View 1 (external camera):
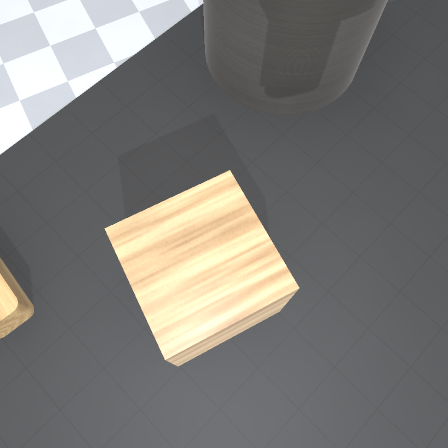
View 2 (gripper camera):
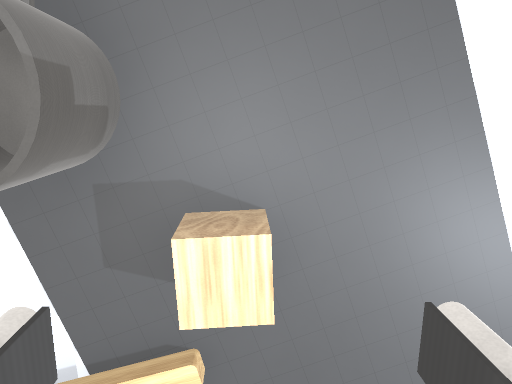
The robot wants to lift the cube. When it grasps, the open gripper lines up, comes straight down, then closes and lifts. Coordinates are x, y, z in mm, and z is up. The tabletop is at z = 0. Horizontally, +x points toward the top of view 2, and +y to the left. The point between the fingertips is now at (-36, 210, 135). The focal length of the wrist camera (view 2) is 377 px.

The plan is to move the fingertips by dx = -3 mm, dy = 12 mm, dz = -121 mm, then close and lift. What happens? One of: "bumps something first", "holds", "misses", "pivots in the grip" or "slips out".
holds

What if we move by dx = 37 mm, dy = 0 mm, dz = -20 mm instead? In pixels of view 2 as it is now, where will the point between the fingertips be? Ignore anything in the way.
(239, 187)

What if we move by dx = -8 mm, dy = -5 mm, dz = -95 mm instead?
(251, 243)

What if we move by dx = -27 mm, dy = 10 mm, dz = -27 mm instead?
(212, 363)

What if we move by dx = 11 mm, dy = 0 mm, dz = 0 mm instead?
(240, 302)

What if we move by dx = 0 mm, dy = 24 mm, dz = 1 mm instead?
(147, 344)
